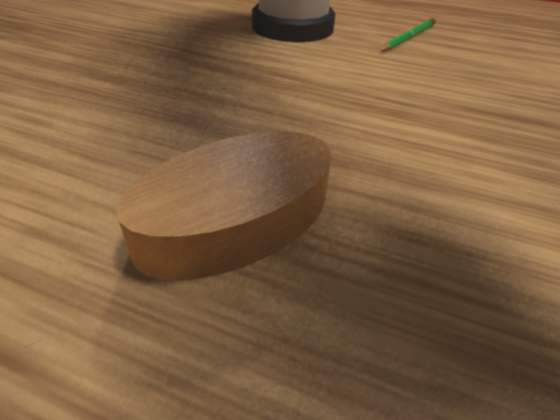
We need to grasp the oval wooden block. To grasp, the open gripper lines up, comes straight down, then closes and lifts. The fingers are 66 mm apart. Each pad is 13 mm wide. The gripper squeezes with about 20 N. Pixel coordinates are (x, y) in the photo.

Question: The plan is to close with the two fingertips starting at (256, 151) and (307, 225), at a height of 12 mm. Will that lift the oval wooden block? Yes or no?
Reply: Yes
